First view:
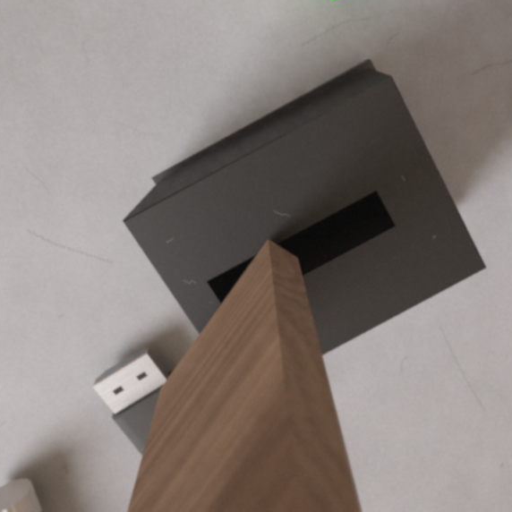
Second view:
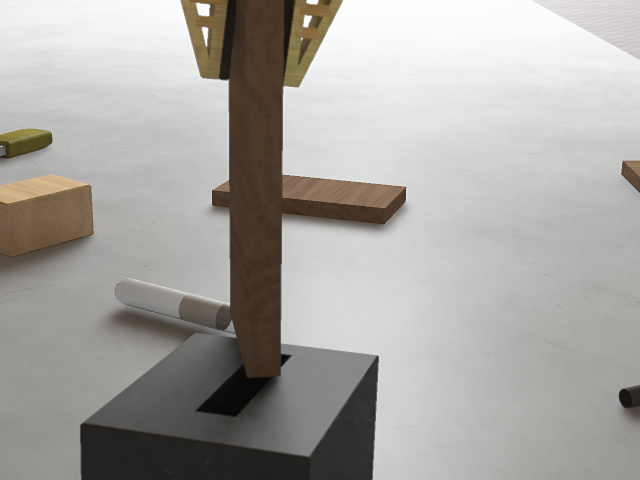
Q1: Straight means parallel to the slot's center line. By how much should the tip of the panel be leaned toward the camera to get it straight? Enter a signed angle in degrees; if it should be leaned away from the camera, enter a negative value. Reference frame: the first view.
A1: 3°

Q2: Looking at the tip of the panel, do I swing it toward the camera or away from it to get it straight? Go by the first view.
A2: Toward

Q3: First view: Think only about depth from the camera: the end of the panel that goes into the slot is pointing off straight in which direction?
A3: Away from the camera

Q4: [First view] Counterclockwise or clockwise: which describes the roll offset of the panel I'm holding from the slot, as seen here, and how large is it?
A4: Counterclockwise, 26°.

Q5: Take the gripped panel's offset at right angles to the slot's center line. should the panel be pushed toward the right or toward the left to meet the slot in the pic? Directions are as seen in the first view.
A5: toward the right

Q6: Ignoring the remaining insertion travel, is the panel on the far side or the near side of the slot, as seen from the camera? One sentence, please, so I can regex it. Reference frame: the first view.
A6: It is on the far side.

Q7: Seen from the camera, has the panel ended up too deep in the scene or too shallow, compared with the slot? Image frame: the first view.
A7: Too deep

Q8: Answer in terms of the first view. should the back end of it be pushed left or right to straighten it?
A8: left
